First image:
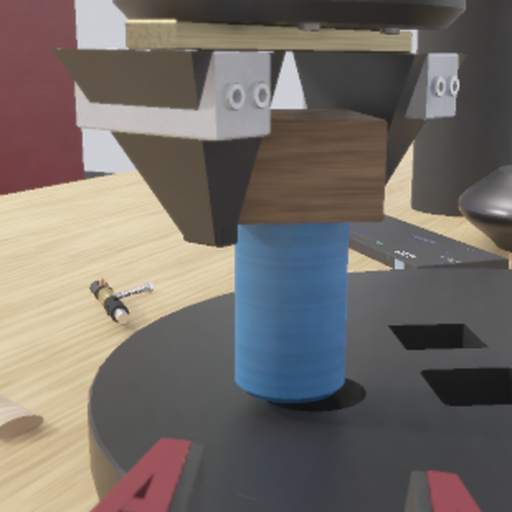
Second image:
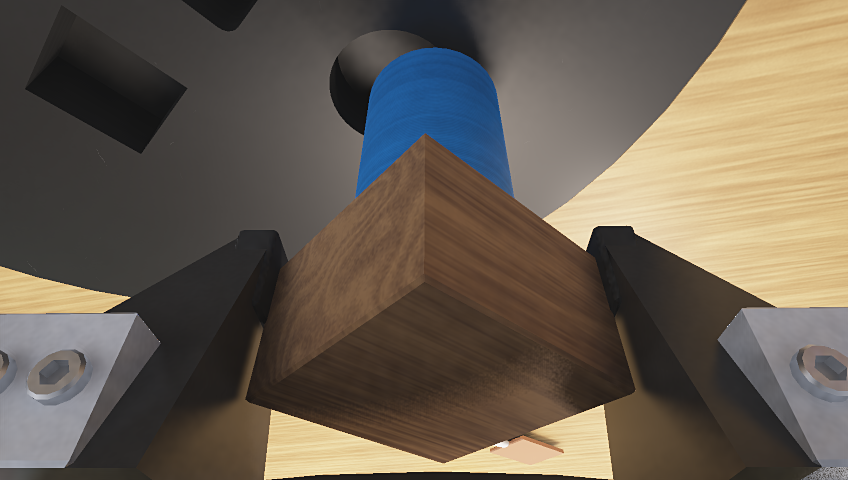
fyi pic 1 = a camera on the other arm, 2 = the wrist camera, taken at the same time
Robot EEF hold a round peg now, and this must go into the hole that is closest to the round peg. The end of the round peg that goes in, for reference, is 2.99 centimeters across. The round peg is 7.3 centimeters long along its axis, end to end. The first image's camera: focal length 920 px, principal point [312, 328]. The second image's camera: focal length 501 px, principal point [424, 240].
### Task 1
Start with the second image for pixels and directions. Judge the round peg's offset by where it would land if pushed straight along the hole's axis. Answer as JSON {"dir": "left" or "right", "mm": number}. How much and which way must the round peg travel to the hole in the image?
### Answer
{"dir": "left", "mm": 9.8}
